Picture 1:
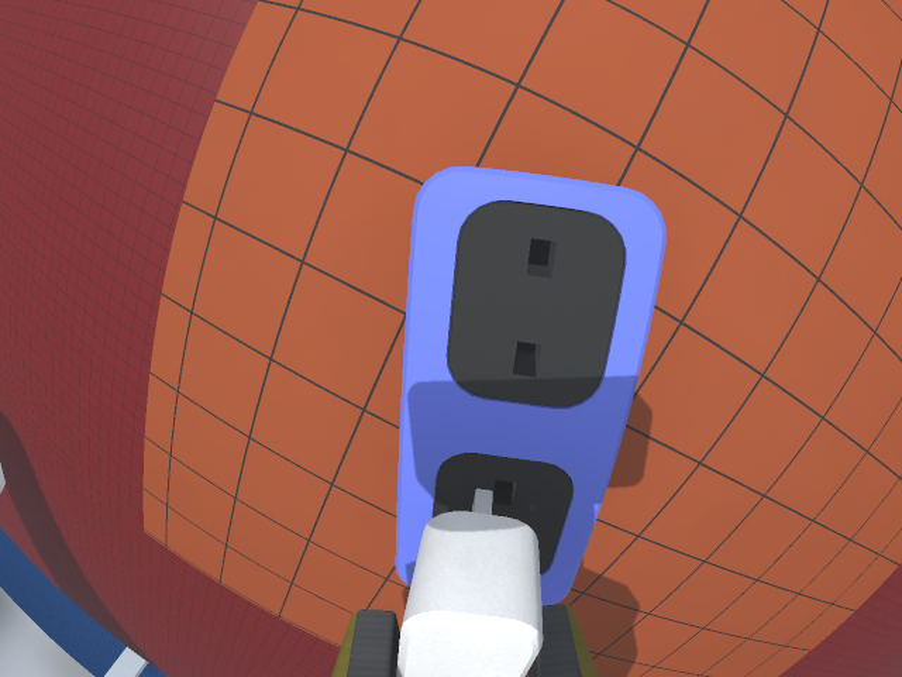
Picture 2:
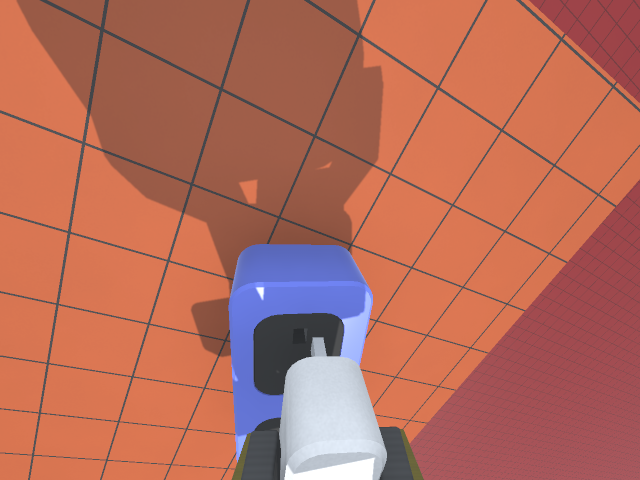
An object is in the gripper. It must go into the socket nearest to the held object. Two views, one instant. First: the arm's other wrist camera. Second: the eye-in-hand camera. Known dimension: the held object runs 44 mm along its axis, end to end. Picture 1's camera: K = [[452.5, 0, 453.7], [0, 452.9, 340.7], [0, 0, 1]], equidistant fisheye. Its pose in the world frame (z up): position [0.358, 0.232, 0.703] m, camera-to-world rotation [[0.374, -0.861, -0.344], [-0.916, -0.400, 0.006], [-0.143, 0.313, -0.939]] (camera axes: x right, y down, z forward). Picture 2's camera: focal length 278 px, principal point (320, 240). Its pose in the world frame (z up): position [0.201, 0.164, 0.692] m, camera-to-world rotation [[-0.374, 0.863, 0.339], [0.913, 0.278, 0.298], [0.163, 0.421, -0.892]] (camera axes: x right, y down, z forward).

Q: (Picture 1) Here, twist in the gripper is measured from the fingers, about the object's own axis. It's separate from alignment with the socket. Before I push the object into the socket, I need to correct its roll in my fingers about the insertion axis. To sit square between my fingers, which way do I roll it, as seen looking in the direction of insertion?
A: Counterclockwise

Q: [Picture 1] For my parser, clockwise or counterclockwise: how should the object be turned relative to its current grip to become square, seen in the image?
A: counterclockwise

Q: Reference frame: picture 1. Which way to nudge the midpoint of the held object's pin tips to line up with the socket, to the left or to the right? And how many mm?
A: 5.6 mm right

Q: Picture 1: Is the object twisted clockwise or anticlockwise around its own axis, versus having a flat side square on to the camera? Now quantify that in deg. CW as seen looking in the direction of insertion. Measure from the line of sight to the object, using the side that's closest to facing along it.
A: 5° clockwise

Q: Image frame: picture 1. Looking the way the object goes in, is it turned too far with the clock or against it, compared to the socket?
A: With it

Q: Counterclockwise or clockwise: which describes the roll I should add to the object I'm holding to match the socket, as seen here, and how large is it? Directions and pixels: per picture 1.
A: Counterclockwise, 3°.

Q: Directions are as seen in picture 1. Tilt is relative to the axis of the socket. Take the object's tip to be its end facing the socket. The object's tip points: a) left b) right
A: a

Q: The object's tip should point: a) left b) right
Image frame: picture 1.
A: b

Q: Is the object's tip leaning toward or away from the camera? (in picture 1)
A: It's leaning toward the camera.

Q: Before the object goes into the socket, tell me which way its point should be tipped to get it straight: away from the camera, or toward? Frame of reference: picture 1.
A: Away

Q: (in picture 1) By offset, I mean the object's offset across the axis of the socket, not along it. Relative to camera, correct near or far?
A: Far

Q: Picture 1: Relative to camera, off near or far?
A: Near

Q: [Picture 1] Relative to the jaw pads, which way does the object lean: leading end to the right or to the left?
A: right
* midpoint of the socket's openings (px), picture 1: (497, 525)
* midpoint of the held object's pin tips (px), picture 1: (475, 529)
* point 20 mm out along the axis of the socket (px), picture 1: (491, 580)
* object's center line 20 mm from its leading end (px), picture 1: (469, 589)
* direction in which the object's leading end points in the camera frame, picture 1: [0.10, -0.36, 0.93]
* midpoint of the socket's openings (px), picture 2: (298, 357)
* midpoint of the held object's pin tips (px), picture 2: (313, 365)
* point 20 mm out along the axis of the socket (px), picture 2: (303, 404)
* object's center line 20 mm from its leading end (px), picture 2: (319, 413)
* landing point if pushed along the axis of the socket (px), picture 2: (312, 357)
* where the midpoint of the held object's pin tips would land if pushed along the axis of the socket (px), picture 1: (476, 520)

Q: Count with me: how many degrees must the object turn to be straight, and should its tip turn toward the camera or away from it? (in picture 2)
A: 3 degrees, toward the camera.

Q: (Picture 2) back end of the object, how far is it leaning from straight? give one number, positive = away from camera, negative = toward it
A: -3°
